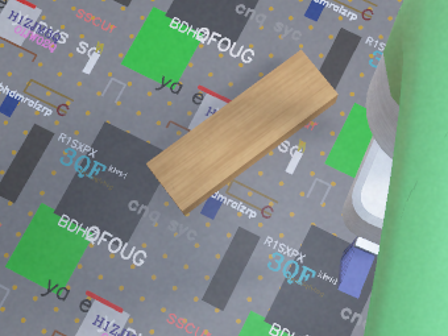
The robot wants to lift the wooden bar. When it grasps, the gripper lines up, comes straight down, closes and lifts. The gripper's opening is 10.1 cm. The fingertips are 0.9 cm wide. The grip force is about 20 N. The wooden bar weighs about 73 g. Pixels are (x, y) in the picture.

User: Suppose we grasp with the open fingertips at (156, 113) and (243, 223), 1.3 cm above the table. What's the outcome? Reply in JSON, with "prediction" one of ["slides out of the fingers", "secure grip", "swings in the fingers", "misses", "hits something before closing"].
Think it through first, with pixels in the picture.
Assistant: Way in: clear.
The fingers overlap it by 0.9 cm from their tips.
Width at the pads: 4.1 cm
Once gripped, the pads press on it head-on.
Weight: about 73 g
Center of mass: (243, 132), 4.1 cm horizontally from the middle of where it's gripped
The pads can hold that.
Answer: {"prediction": "secure grip"}
